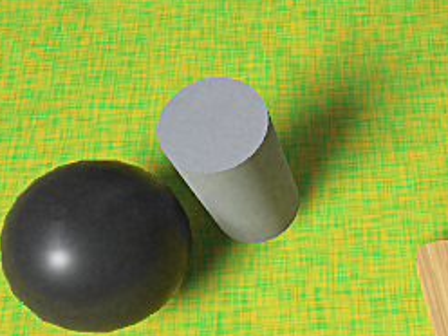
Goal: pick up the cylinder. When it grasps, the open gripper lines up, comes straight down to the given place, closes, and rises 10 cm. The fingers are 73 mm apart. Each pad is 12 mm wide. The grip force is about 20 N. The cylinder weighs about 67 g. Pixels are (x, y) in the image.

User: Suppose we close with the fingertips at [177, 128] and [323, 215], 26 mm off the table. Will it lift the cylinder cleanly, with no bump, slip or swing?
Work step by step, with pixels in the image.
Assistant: Way in: clear.
The fingers overlap it by 42 mm from their tips.
Width at the pads: 36 mm
Once gripped, the pads press on it head-on.
Weight: about 67 g
Center of mass: [237, 168], 3 mm horizontally from the middle of where it's gripped
The pads can hold that.
Answer: Yes
